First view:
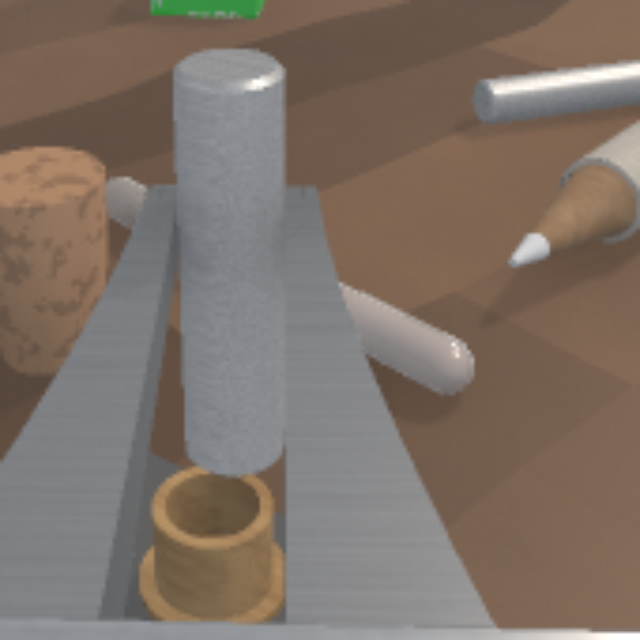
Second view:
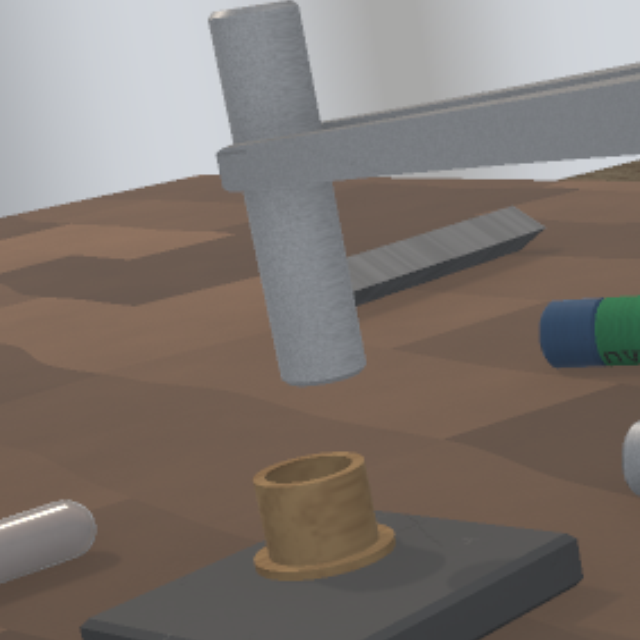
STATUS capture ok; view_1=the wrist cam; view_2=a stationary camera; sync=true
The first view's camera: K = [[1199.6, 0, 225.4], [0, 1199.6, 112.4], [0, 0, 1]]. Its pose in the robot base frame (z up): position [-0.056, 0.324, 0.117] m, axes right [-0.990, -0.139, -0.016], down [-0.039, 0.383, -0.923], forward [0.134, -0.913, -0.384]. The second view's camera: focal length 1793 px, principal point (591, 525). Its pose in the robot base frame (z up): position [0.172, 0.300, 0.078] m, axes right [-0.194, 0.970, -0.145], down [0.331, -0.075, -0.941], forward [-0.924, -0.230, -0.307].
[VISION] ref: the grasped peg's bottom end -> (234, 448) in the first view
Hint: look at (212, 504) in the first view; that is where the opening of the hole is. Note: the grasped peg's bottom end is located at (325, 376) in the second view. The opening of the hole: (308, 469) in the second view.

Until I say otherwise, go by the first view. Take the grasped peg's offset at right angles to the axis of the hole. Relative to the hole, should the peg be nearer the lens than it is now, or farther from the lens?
Farther

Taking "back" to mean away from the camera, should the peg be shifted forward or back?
back

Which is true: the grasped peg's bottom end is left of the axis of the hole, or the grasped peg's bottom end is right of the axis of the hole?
Right
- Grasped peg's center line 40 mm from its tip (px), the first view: (229, 121)
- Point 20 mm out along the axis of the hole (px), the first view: (209, 363)
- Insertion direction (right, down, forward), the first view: [0.02, 0.92, 0.38]
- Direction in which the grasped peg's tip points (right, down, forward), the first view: [0.02, 0.92, 0.38]
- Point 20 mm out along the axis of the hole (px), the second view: (277, 317)
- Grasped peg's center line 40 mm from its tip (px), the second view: (262, 57)
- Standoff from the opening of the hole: 11 mm
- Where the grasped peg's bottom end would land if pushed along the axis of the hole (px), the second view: (341, 459)
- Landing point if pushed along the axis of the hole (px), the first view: (235, 527)
